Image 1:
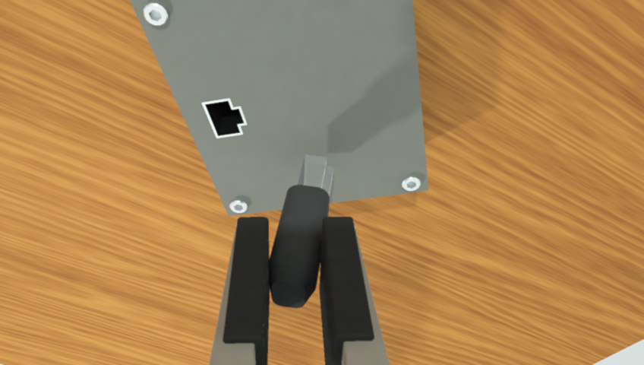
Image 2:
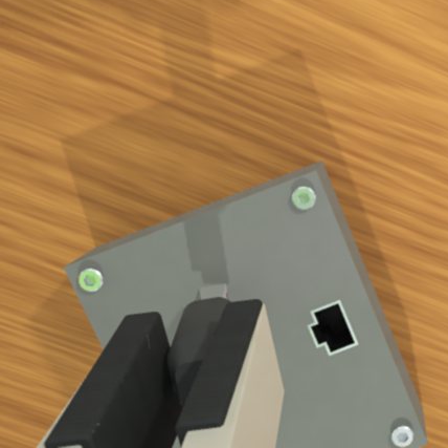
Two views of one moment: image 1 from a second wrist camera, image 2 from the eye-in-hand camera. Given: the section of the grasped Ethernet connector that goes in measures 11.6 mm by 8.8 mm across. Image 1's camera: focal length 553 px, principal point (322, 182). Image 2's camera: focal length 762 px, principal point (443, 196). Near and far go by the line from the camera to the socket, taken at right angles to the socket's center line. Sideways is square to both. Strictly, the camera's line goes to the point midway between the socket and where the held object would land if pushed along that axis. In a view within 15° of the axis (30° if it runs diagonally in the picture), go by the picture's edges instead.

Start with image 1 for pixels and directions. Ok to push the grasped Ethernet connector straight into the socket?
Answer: Not yet. Swing the grasped Ethernet connector's back end 7° right, pivoting on its tip. Turn it 14° counterclockwise, as seen from its back end. Shift the grasped Ethernet connector 29.2 mm left and 9.4 mm toward the camera. Then slide it straight in.
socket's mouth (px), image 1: (223, 118)
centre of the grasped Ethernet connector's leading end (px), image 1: (315, 169)
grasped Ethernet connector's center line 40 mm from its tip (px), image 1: (293, 271)
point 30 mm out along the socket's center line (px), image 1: (207, 189)
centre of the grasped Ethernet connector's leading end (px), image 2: (216, 306)
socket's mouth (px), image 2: (334, 327)
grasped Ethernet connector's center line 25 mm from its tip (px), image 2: (208, 342)
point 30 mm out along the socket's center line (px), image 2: (327, 370)
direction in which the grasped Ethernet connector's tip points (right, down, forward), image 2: [-0.21, -0.18, 0.96]
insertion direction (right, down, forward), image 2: [-0.09, -0.16, 0.98]
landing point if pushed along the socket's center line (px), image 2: (222, 298)
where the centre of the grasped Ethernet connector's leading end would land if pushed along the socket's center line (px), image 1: (315, 154)
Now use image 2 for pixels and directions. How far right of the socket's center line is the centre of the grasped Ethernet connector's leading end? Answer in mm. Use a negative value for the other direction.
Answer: -30.5
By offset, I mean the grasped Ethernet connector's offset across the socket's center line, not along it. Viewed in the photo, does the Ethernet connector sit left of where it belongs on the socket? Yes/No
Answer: Yes
